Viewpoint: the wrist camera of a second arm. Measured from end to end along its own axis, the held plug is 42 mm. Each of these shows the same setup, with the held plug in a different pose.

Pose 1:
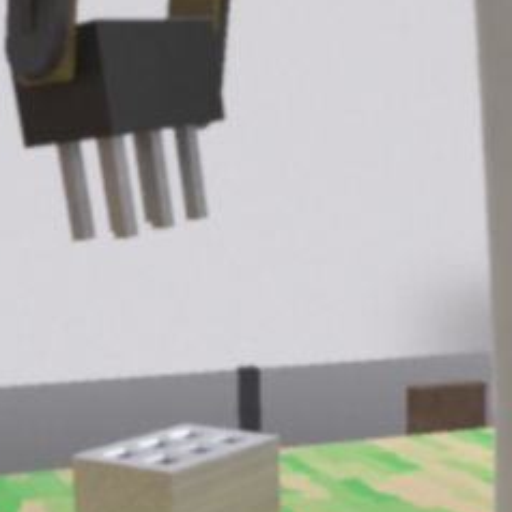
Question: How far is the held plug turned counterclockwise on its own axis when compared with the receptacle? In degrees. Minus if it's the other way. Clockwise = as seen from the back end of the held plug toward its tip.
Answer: 0
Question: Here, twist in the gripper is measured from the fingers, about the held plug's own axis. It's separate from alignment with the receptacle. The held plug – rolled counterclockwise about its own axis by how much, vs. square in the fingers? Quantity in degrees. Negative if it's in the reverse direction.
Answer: 0
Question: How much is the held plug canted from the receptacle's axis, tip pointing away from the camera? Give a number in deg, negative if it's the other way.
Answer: +5
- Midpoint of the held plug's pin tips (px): (142, 229)
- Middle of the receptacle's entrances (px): (178, 445)
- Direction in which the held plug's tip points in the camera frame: [0.13, 0.96, 0.26]
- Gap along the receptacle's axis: 5.01 cm

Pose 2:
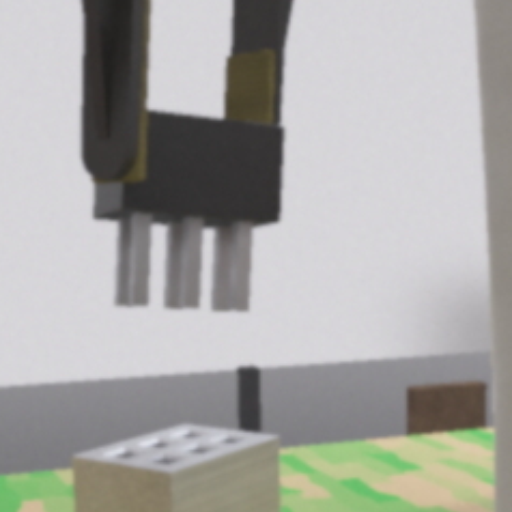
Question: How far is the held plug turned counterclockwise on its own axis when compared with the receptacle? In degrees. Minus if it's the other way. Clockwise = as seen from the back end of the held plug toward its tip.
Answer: -32
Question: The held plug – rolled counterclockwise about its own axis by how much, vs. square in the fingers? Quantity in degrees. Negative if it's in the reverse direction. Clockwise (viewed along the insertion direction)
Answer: -32
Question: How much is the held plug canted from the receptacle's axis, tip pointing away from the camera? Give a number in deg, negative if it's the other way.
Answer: -6
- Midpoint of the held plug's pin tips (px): (181, 309)
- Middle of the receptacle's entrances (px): (178, 445)
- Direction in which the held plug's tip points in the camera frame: [-0.04, 1.00, 0.06]
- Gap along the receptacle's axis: 3.17 cm
